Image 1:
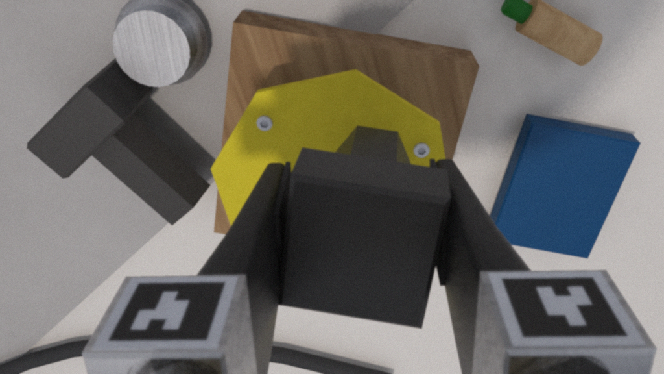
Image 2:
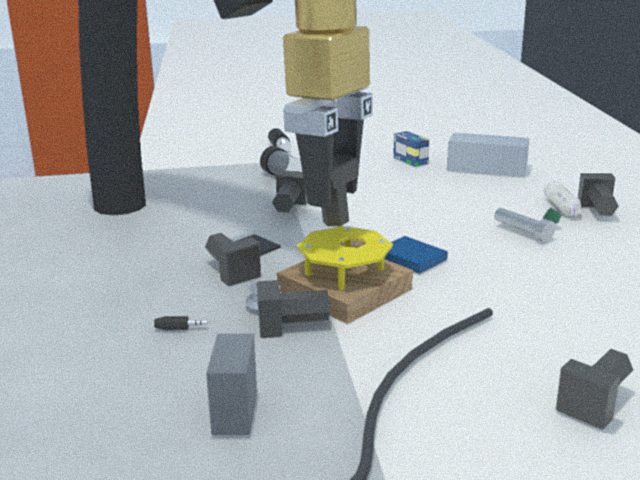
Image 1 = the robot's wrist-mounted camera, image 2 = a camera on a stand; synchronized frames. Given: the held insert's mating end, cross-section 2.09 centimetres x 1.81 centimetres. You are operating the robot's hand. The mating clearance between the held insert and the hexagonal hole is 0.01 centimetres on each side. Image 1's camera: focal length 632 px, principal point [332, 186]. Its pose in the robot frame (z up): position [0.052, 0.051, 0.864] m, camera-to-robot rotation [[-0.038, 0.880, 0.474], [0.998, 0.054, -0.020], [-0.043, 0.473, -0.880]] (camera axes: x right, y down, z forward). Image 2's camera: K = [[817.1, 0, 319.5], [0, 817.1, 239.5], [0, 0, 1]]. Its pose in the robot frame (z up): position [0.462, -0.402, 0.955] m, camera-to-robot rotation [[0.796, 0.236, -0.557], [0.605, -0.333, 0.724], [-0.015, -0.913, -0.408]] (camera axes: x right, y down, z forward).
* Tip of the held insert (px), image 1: [372, 161]
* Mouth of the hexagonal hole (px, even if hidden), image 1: [358, 197]
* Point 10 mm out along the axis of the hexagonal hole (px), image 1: [358, 215]
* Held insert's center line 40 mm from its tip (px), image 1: [362, 235]
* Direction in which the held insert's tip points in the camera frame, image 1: [0.11, -0.41, 0.91]
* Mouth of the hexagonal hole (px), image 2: [352, 241]
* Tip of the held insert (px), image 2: [336, 221]
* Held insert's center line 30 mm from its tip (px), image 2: [332, 184]
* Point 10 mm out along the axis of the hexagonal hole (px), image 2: [352, 229]
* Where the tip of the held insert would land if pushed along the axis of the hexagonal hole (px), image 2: [336, 235]
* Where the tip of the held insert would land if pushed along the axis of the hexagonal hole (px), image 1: [371, 143]
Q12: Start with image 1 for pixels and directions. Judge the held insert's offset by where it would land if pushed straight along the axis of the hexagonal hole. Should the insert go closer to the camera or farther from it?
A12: Farther
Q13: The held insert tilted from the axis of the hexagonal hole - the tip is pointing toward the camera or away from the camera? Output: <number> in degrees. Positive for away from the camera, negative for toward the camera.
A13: 4
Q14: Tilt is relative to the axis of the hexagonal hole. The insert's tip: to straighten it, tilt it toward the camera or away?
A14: Toward, by 4°.
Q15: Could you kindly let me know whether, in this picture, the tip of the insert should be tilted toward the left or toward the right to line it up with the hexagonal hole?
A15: The tip should be tilted toward the left.
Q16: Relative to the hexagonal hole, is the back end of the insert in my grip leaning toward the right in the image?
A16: No
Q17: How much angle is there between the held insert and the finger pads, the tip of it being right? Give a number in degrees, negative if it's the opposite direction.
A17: 4
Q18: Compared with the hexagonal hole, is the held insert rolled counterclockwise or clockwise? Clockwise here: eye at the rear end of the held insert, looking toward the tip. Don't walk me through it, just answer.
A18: Counterclockwise
